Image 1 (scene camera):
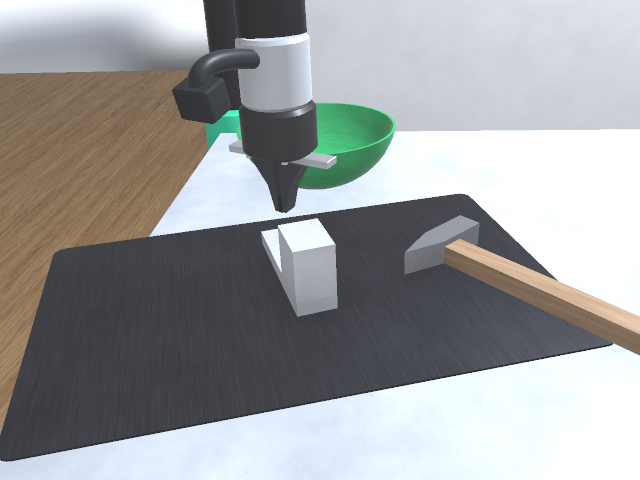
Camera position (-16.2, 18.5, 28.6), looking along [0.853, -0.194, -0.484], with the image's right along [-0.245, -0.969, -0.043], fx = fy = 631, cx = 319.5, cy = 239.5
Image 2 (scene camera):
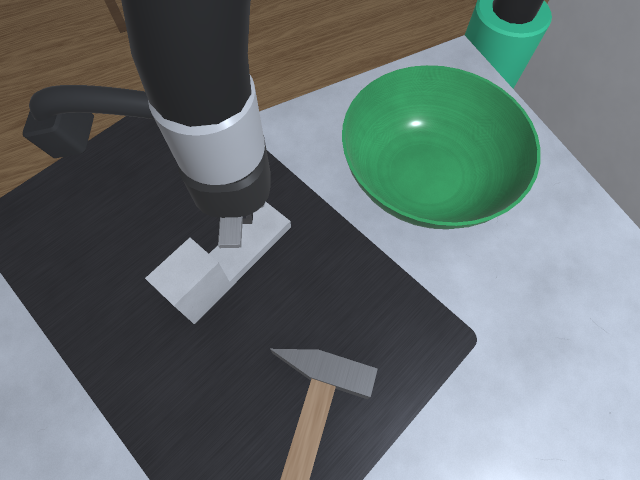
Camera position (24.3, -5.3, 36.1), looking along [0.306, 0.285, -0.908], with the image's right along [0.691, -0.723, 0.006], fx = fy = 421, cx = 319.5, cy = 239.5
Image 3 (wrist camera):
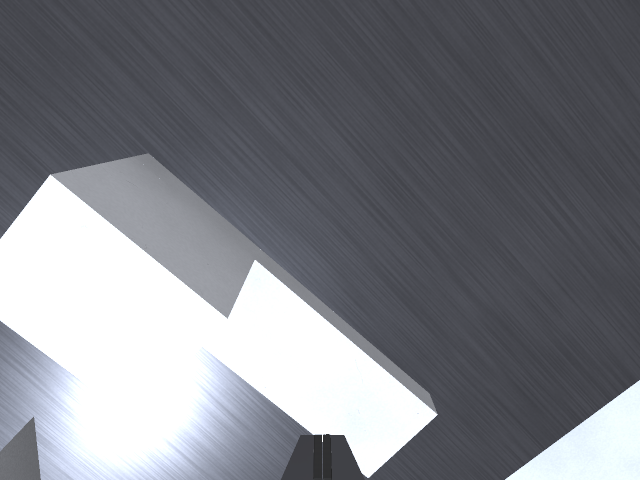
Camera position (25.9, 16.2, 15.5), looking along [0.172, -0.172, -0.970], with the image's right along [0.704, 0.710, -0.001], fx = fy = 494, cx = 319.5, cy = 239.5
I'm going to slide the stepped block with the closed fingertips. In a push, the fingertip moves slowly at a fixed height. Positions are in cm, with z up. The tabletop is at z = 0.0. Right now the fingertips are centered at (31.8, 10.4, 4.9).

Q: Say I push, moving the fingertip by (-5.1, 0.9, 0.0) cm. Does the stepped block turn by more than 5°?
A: Yes.

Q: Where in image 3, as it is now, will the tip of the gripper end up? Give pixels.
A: (193, 296)

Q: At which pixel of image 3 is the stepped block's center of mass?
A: (197, 297)
